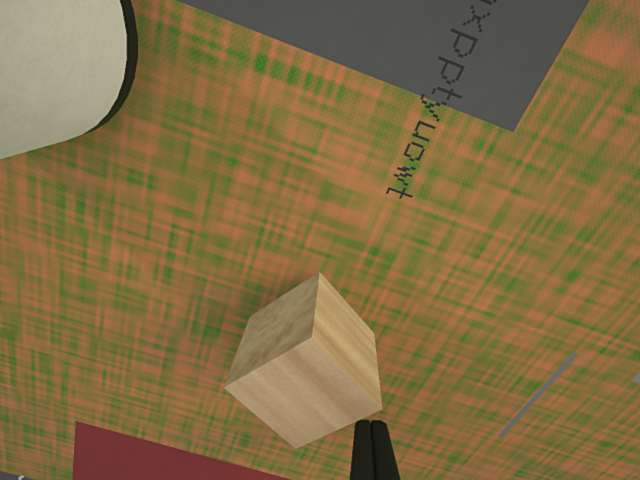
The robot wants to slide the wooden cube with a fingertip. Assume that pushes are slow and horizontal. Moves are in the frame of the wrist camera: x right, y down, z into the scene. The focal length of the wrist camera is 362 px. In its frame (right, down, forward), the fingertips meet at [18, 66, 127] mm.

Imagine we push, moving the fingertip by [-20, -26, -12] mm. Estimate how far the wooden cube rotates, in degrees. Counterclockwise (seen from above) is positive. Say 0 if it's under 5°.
-25
